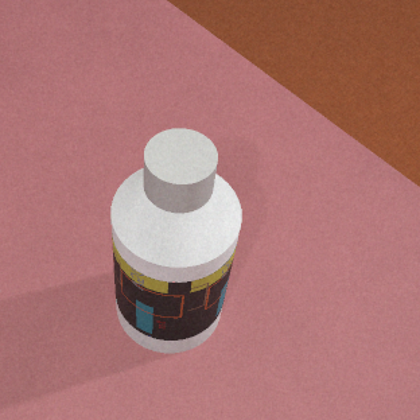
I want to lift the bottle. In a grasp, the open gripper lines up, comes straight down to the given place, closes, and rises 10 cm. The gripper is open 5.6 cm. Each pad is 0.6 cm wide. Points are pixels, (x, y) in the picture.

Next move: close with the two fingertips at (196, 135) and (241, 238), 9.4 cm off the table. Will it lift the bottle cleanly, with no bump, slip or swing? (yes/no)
no
